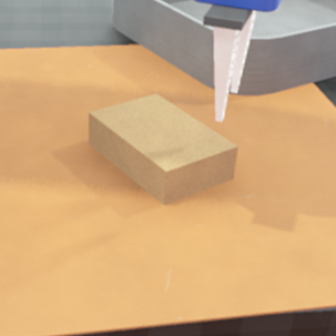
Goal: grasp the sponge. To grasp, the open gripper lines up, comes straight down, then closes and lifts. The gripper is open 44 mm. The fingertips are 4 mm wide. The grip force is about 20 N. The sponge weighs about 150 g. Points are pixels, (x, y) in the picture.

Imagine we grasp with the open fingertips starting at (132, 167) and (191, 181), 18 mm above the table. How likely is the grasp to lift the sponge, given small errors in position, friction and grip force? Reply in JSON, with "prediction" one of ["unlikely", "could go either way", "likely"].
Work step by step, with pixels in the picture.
Way in: clear.
The fingers overlap it by 10 mm from their tips.
They meet a corner or a slope.
That's too steep for friction to hold.
Answer: {"prediction": "unlikely"}
